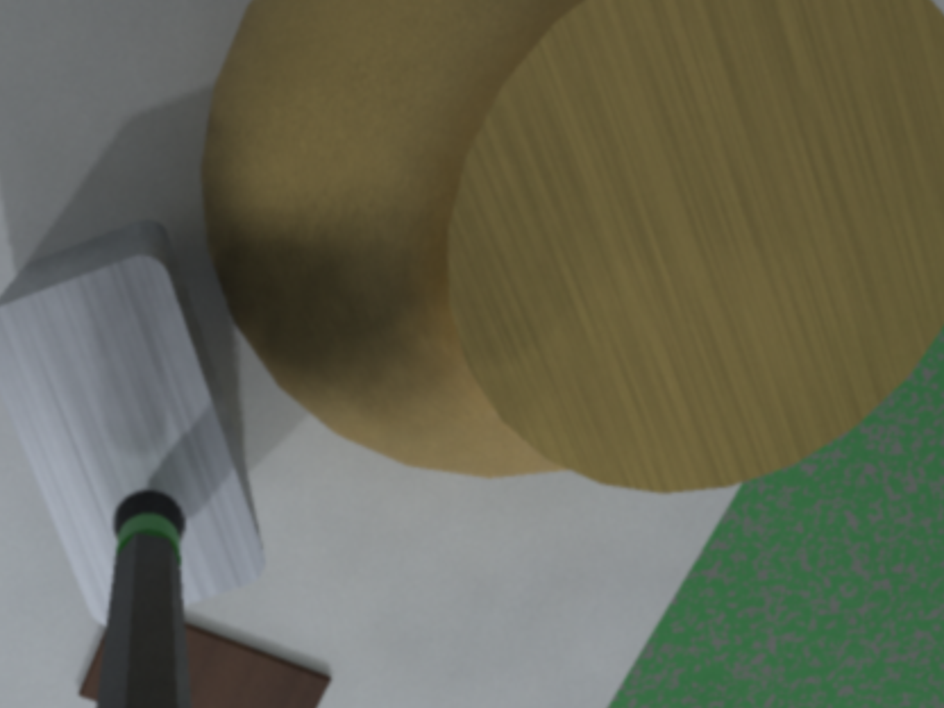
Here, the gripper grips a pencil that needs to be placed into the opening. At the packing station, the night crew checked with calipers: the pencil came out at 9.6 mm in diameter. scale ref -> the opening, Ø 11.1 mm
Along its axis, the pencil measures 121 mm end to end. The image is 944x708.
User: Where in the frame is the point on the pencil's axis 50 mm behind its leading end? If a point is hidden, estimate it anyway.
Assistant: (146, 648)
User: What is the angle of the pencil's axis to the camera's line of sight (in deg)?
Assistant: 13.8°
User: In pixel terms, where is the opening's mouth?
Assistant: (149, 524)
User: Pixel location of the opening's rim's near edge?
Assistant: (150, 490)
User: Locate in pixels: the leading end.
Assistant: (148, 543)
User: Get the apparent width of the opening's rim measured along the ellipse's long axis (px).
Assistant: 69 px
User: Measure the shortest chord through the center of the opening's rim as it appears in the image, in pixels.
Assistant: 66 px
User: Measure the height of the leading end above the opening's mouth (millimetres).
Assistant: 9.8 mm
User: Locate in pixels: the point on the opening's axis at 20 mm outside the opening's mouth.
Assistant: (147, 569)
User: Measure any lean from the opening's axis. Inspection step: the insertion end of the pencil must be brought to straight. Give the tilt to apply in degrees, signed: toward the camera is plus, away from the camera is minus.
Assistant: 6.0°
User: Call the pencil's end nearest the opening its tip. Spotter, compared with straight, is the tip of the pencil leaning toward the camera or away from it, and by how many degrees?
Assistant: Away from the camera, 6.0°
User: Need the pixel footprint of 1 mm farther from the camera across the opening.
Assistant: 5.9
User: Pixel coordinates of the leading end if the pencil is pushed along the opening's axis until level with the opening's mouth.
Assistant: (149, 522)
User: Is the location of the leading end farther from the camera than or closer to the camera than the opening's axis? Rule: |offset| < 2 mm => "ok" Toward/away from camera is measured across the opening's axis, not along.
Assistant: ok
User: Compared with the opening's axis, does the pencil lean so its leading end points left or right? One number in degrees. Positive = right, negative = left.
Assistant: -0.3
